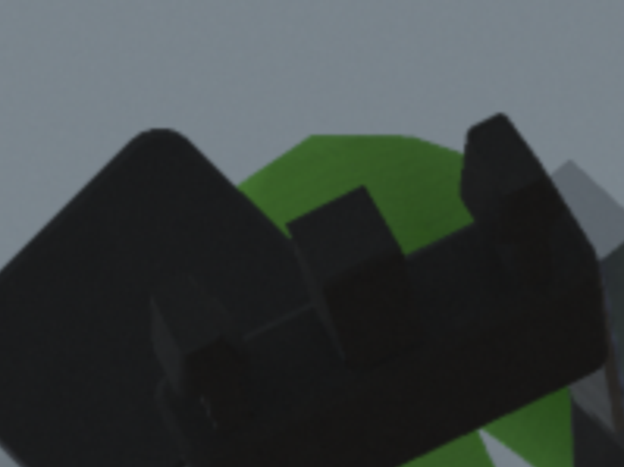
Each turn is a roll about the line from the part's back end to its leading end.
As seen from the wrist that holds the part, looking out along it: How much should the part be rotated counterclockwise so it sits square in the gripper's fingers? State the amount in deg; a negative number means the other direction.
-13
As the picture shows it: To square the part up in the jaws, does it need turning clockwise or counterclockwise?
counterclockwise
